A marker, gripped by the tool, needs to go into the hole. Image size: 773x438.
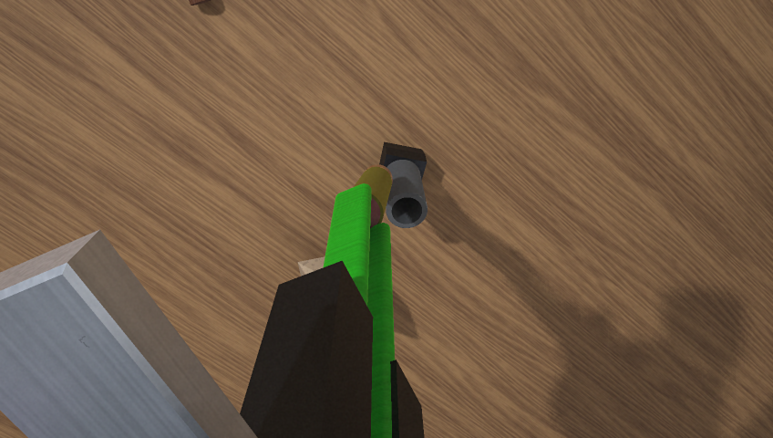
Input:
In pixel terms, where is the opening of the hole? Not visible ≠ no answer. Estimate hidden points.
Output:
(406, 210)
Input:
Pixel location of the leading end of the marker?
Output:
(377, 179)
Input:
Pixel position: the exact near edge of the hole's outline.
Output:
(405, 197)
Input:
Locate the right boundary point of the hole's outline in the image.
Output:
(422, 209)
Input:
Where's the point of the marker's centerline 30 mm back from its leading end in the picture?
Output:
(372, 189)
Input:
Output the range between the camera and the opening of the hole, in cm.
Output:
26.5 cm
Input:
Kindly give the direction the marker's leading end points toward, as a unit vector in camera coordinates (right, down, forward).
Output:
[0.06, -0.21, 0.98]
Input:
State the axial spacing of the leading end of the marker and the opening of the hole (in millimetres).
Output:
3.0 mm
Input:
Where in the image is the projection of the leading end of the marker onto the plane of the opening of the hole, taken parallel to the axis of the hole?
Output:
(377, 176)
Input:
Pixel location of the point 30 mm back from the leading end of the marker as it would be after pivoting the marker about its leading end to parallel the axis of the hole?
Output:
(379, 211)
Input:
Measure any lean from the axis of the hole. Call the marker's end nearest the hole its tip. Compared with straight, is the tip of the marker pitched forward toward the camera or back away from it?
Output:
The tip is pitched back away from the camera.
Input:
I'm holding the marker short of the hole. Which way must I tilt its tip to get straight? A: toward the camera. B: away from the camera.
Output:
A
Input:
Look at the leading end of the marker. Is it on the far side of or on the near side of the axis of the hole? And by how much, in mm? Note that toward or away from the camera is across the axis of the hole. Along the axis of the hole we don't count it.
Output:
Near side, 20.3 mm
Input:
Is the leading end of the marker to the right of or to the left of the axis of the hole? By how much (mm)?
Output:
Left, 12.4 mm
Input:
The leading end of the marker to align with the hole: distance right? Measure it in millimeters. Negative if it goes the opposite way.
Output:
12.4
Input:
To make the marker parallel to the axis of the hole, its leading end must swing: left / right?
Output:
Left
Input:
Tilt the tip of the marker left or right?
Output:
Left
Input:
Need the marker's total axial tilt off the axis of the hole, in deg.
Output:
19°
